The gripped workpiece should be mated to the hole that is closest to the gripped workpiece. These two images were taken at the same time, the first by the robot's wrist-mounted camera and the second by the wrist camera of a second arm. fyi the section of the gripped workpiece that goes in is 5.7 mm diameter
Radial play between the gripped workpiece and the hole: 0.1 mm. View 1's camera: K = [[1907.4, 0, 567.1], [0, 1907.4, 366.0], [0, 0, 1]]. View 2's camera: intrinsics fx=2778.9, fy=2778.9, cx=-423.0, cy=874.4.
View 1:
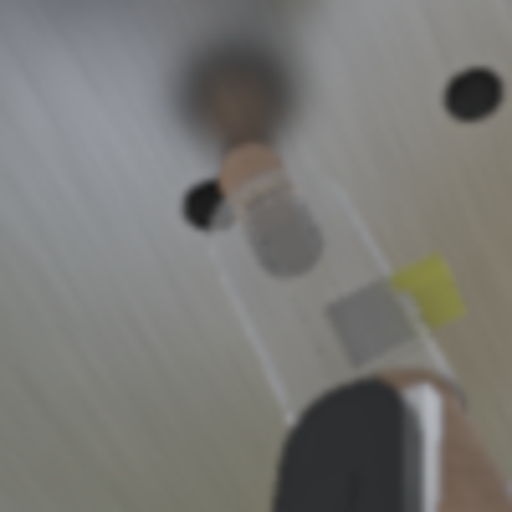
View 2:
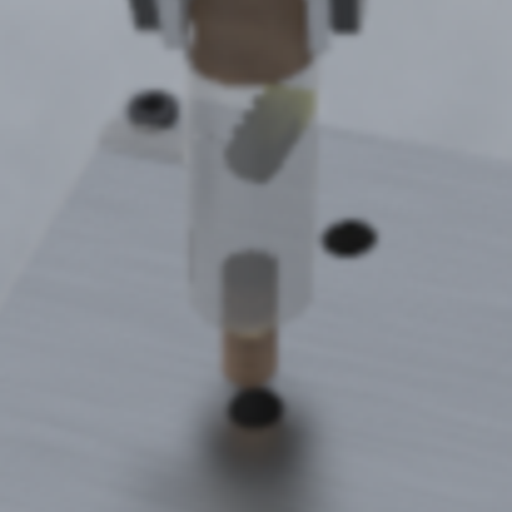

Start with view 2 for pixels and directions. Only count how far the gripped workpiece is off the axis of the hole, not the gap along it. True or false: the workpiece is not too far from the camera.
False
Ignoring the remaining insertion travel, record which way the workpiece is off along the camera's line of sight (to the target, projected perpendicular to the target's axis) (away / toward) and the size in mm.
Away, 4.9 mm
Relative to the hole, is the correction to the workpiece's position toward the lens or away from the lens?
Toward the lens
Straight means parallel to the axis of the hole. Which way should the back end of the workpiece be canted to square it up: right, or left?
It should be canted left.
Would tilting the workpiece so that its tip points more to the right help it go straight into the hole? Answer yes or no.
yes
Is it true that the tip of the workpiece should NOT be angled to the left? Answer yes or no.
yes
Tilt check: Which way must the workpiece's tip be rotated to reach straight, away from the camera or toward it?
The tip must be rotated 6° away from the camera.
